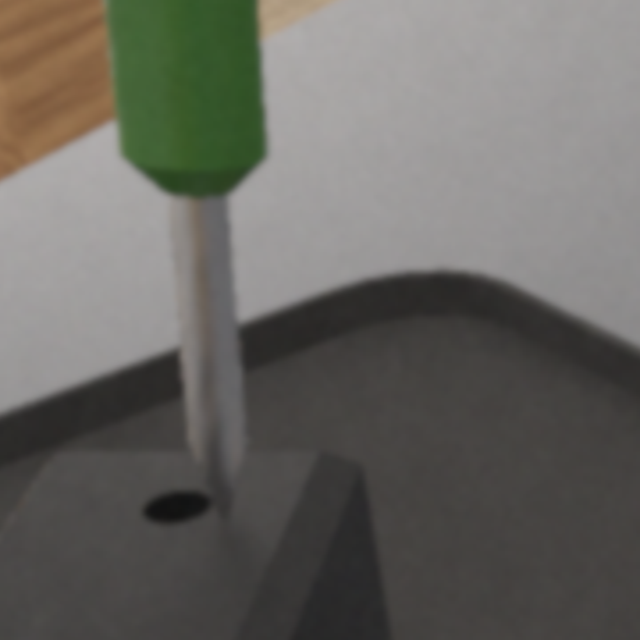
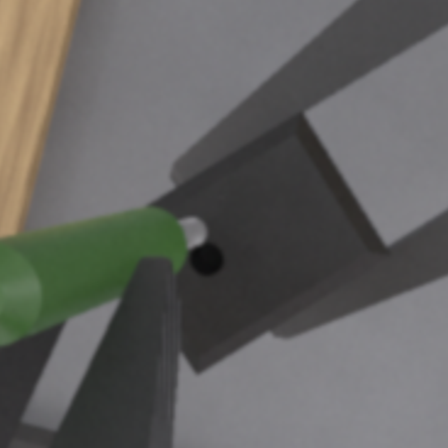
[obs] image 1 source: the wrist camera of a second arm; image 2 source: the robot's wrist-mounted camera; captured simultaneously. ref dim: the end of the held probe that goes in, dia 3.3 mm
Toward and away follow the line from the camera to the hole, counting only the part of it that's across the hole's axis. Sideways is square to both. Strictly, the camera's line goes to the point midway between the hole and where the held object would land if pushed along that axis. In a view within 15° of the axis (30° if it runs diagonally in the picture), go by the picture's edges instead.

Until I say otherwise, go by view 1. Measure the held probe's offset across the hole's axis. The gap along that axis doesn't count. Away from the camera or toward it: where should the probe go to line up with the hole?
Away from it
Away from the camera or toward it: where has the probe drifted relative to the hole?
Toward it
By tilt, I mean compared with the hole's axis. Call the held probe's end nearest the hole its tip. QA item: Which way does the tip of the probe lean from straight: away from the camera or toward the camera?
The tip leans 6° toward the camera.
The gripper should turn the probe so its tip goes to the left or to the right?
So the tip goes to the right.
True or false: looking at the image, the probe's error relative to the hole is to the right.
True
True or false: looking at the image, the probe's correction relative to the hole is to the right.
False
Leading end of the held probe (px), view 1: [224, 518]
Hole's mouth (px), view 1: [177, 506]
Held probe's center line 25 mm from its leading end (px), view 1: [190, 98]
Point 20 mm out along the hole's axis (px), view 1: [105, 195]
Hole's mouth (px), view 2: [206, 259]
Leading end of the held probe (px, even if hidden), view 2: [203, 228]
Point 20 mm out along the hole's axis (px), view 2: [189, 276]
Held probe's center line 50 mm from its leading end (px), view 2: [51, 274]
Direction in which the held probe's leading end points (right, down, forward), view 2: [0.01, -0.15, 0.99]
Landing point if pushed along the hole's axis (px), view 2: [203, 228]
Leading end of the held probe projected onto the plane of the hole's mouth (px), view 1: [224, 521]
